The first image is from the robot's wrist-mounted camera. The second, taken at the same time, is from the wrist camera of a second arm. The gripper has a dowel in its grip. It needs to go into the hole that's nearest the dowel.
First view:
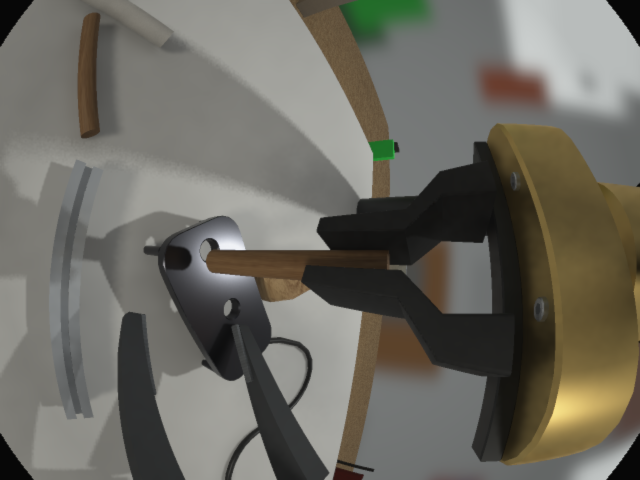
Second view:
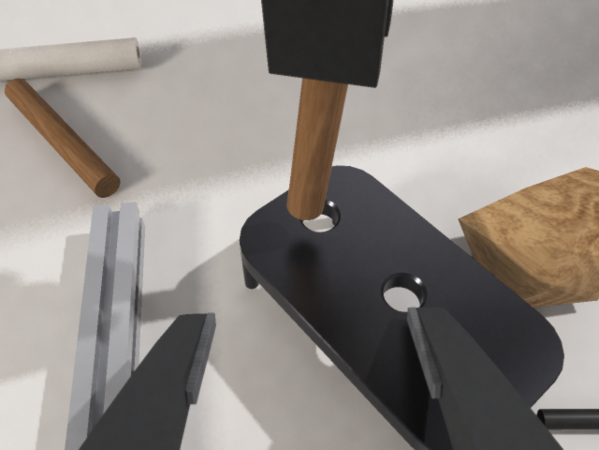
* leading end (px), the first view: (214, 261)
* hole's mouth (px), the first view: (210, 250)
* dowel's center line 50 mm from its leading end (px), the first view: (316, 265)
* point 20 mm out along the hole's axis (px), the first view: (235, 252)
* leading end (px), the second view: (305, 206)
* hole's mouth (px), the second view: (319, 215)
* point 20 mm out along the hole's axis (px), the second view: (322, 173)
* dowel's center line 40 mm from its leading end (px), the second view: (322, 97)
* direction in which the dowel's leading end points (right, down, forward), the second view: [-0.10, 0.62, 0.78]
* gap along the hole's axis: 12 mm
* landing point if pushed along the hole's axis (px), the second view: (304, 230)
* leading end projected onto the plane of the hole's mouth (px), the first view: (200, 259)

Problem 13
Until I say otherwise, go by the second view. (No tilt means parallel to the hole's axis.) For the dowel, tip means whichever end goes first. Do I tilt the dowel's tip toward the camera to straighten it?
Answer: No.

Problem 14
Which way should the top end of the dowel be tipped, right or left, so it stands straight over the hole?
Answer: It should be tipped left.

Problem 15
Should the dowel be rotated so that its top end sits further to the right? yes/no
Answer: no

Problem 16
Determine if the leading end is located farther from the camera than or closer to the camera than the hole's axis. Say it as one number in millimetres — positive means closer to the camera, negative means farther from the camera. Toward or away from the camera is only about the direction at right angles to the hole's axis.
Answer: 6

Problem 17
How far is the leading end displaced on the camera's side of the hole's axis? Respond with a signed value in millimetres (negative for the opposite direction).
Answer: 6
